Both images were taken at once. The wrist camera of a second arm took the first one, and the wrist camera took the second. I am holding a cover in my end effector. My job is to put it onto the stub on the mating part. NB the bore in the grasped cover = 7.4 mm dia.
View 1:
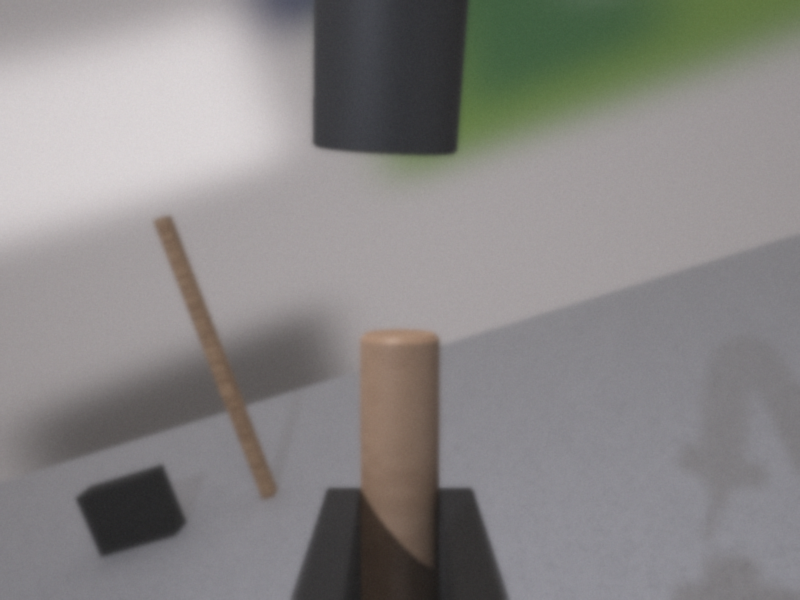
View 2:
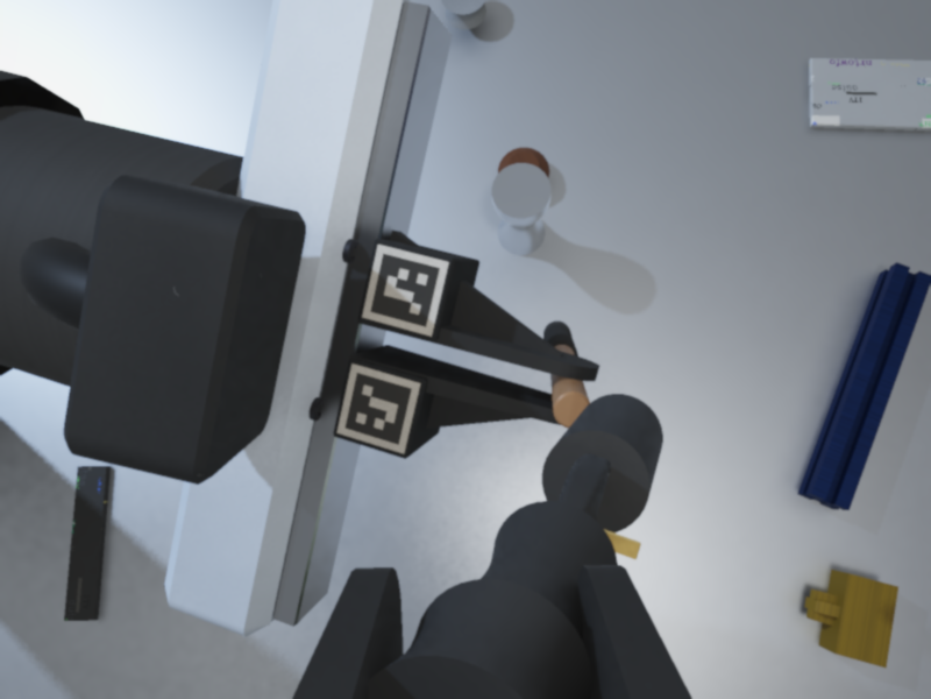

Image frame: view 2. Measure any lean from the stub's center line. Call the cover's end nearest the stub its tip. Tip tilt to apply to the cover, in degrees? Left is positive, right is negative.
+13°
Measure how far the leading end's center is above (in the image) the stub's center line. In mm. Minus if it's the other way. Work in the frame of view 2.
-0.1
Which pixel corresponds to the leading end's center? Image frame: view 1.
(385, 149)
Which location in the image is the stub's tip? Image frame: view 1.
(399, 333)
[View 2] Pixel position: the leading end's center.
(618, 435)
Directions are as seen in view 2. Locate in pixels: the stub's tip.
(572, 410)
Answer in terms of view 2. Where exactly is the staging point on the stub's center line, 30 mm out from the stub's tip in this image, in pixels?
(582, 458)
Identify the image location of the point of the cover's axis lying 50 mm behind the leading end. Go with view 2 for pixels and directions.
(552, 565)
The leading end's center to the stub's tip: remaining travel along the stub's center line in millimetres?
16.4 mm
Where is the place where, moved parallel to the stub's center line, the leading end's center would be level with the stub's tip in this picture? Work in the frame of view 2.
(609, 412)
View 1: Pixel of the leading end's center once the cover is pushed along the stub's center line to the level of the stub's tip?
(385, 324)
